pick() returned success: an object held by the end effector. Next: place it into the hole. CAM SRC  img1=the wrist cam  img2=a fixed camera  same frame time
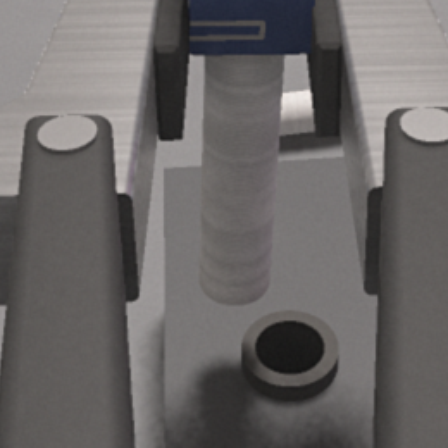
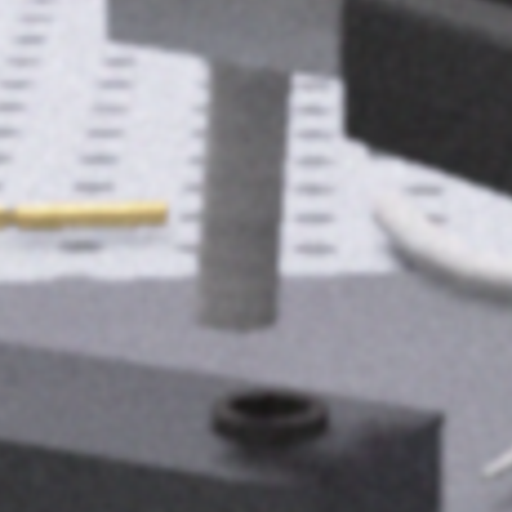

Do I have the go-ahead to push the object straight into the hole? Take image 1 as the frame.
Not yet. Swing the object's tail end 3.1 degrees to the left and 2.2 degrees away from the viewer, pivoting on its bottom. Shift the object 6.9 mm to the right. Then slide it straight in.
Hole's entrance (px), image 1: (289, 346)
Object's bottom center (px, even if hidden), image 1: (234, 281)
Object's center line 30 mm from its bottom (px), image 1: (243, 80)
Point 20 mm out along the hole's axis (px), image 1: (290, 222)
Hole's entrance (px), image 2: (269, 405)
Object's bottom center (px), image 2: (234, 322)
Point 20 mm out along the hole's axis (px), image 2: (270, 222)
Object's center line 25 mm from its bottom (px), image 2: (250, 85)
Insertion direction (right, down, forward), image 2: [-0.01, 0.95, 0.31]
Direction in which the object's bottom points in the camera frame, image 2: [-0.07, 0.96, 0.28]
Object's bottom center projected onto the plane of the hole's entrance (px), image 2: (234, 423)
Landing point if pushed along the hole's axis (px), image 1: (236, 347)

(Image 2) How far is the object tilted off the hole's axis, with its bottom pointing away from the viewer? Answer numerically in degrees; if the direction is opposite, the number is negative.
-1.5
